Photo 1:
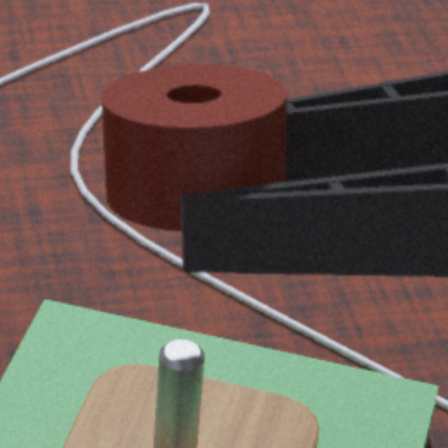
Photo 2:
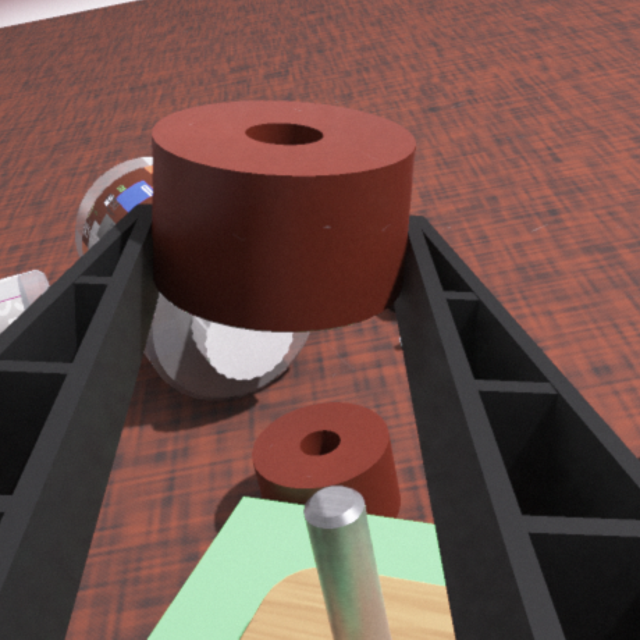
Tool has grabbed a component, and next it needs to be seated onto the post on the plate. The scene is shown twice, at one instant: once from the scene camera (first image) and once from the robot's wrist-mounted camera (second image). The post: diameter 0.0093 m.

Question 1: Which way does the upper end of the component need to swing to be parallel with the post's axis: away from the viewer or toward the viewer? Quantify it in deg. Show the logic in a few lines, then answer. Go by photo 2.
Leading end at [278, 276]
10 mm back along its center line: [281, 206]
If it were straight, that would be at [263, 208]
The difference has a component of 0.5 px away from the viewer
At about 2.9 px/mm, that's 0.5 / 2.9 = 0.2 mm
Its upper end leans asin(0.2 / 10) = 1° that way, so its leading end points toward the viewer
So: toward, 1°
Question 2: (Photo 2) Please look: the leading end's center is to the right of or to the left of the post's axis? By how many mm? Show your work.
Leading end at [278, 276], post at [332, 501]
Gap along the axis ≈ 38.5 mm
Pushed straight on, it lands at [327, 502]
Its miss has a component of 4.9 px to the left
Scale that way ≈ 6.69 px/mm
Offset = 4.9 / 6.69 = 0.7 mm
So: left, 0.7 mm
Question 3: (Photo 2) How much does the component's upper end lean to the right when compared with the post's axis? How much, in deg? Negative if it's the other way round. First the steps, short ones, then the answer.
Leading end at [278, 276]
10 mm back along its center line: [281, 206]
If it were straight, that would be at [263, 208]
The difference has a component of 18.0 px to the right
At about 7.7 px/mm, that's 18.0 / 7.7 = 2.3 mm
Its upper end leans asin(2.3 / 10) = 13° that way, so its leading end points to the left
So: 13
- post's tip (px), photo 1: [182, 351]
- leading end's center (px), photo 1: [195, 195]
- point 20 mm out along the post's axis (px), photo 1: [188, 272]
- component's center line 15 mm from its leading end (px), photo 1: [194, 119]
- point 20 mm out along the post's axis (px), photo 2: [308, 389]
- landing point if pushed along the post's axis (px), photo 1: [184, 353]
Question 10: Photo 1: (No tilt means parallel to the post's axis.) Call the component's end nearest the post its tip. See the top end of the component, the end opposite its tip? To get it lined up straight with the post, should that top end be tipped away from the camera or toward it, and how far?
Toward the camera, 13 degrees.
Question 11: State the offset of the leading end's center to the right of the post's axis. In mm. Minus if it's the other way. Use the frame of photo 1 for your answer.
0.4
